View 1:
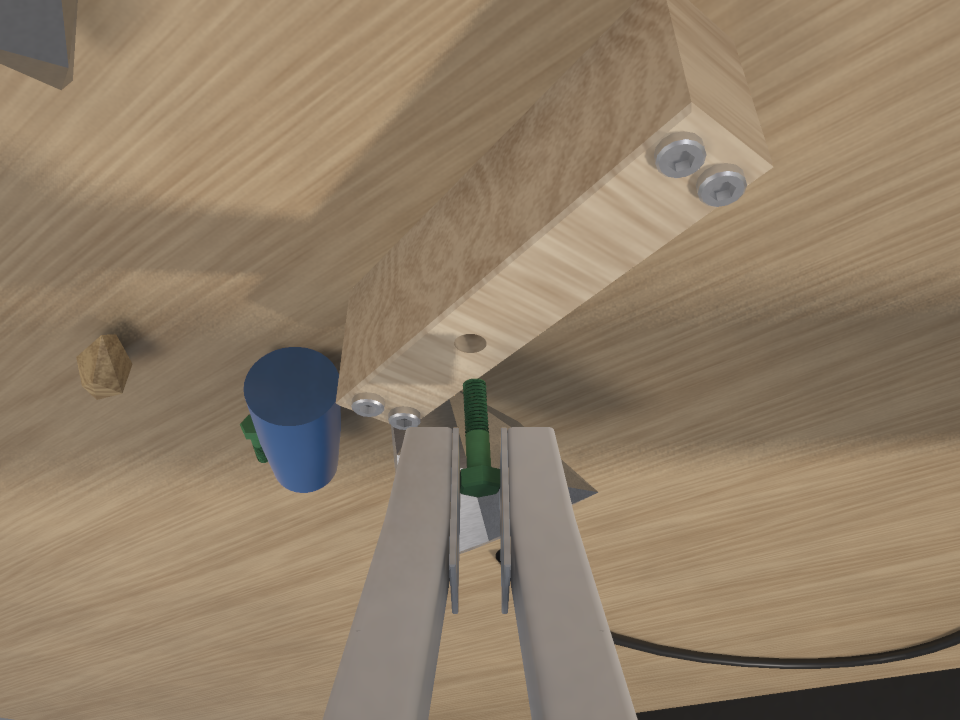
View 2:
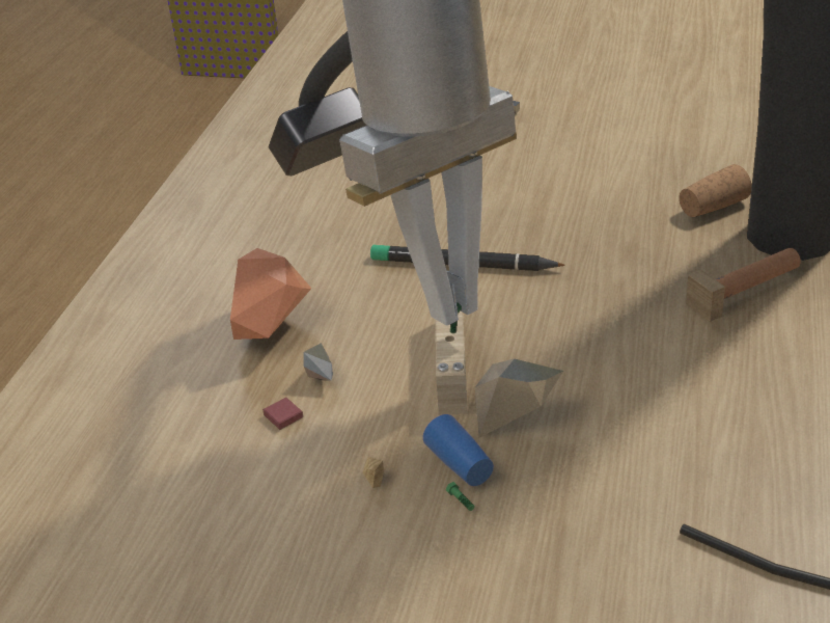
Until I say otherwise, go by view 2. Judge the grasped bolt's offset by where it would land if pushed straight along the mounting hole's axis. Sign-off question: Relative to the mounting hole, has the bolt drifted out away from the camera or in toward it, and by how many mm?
In toward the camera, 1.8 mm
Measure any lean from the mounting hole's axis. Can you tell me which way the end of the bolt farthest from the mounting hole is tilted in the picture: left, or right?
Right
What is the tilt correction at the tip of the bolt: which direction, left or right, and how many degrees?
Right, 6°
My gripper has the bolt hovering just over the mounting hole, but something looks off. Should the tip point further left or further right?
Further right.
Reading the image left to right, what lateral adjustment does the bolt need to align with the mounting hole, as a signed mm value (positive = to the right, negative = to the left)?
-2.2 mm
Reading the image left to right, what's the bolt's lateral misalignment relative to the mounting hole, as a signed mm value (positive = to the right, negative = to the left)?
+2.2 mm
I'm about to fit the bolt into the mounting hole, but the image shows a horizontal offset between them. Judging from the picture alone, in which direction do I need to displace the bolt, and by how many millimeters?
Left, 2.2 mm.
